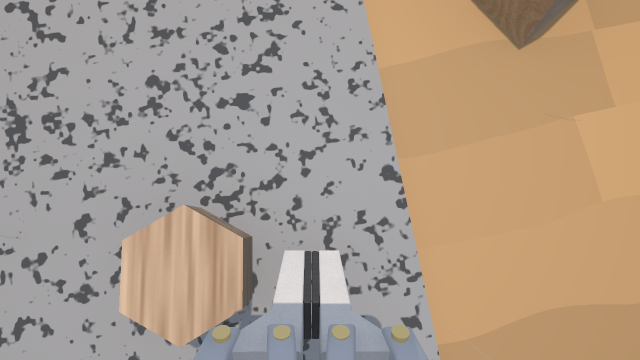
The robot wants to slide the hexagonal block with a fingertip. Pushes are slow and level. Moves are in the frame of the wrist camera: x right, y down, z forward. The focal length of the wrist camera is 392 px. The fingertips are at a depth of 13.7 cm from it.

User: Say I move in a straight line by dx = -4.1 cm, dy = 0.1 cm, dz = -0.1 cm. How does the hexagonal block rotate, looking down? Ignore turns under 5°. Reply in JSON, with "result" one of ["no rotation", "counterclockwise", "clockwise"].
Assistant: {"result": "no rotation"}
